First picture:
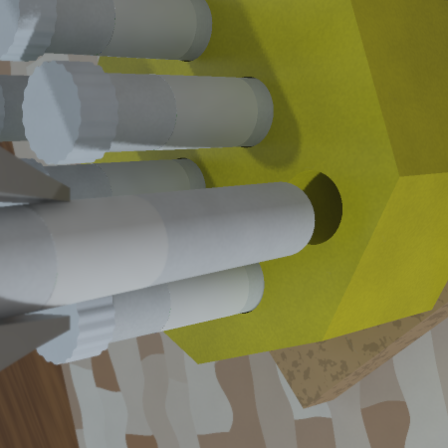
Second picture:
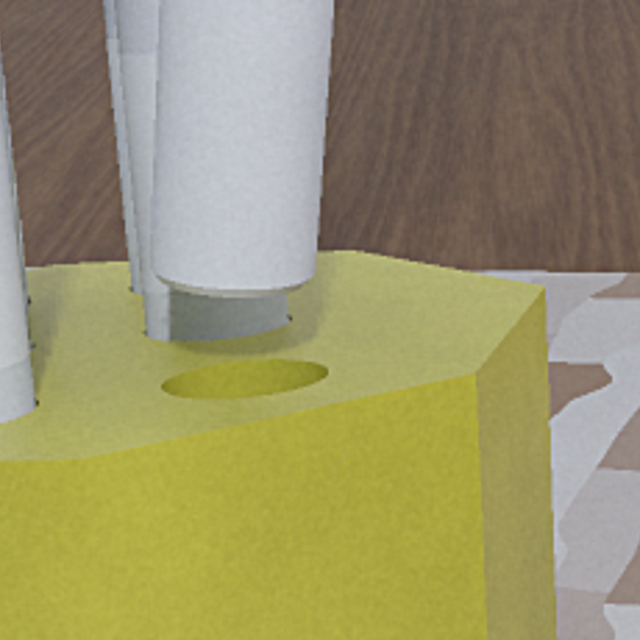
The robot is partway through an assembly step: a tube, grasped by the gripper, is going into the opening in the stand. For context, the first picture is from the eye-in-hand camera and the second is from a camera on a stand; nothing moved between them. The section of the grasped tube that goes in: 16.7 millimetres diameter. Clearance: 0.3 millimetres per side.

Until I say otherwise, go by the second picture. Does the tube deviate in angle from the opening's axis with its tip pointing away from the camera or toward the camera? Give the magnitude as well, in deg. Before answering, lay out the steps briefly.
If it were straight, the tube would be seen about 80° from end-on
It's seen about 75° from end-on
Its back end leans 80 - 75 = 5° toward the camera, so its tip points away from the camera
=> away, 5 degrees

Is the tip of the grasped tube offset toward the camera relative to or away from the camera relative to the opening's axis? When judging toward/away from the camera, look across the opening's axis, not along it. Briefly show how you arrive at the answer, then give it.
The second picture: tip at (231, 277), opening at (244, 378)
The first picture: tip at (283, 218), opening at (310, 207)
Let g be the gap along the axis, d the offset away from the second picture's camera, and s the offset to the right in the second picture
s ≈ -0.5 mm
In the second picture it looks 10.2 mm out along the axis: 0.98 g + 0.22 d = 10.2
In the first picture it looks 1.7 mm across the axis (down is positive): -0.88 d - 0.47 s = 1.7
Solving: g = 10.8 mm, d = -1.7 mm
=> toward

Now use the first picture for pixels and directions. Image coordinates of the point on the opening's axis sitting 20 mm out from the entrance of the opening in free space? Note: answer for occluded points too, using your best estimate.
(253, 214)

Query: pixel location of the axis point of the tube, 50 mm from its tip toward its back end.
(140, 240)

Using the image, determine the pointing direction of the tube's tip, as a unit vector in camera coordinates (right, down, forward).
[0.67, -0.11, 0.74]

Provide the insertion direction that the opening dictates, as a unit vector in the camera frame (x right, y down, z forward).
[0.78, -0.11, 0.62]

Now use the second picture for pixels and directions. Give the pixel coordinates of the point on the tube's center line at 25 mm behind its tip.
(245, 21)

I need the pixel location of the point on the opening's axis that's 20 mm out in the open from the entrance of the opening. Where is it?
(228, 183)

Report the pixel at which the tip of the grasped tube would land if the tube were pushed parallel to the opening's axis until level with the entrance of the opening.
(240, 382)

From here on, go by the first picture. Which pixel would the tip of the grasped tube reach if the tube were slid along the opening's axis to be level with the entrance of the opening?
(313, 215)

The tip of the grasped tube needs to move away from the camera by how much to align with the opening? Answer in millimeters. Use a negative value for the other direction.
0.4

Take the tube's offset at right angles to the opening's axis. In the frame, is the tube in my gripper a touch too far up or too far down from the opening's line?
down
